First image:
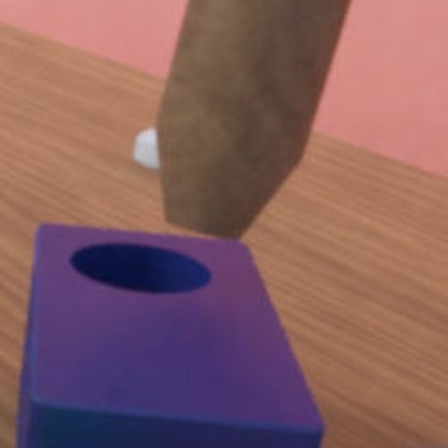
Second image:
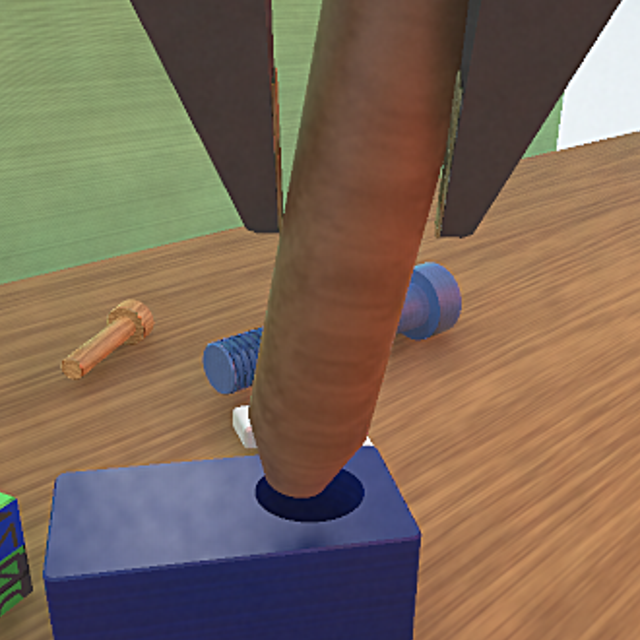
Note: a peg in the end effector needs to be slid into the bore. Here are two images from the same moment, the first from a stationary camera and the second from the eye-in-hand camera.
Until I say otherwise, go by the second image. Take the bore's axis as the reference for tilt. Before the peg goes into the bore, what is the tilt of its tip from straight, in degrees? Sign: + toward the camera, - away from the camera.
-6°
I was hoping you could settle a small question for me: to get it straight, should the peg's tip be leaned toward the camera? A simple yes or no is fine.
Yes
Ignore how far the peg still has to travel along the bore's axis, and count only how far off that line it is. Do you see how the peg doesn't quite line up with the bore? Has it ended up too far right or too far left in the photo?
It's ended up too far left.
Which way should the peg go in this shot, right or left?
It should go right.
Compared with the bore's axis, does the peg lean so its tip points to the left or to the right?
Left
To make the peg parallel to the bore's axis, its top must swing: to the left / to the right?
Left
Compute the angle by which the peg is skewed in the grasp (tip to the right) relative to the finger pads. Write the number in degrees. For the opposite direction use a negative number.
-10
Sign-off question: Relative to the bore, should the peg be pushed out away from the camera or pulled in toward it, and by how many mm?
Out away from the camera, 10 mm
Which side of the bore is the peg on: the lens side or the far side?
the lens side
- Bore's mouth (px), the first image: [140, 267]
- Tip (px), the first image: [202, 229]
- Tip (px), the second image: [295, 477]
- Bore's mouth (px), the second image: [309, 490]
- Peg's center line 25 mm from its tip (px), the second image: [317, 380]
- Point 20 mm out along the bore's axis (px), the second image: [310, 414]
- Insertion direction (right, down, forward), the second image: [-0.02, 0.89, 0.46]
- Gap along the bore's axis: 1.0 cm
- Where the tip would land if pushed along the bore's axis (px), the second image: [295, 514]
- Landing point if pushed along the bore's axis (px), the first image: [193, 281]
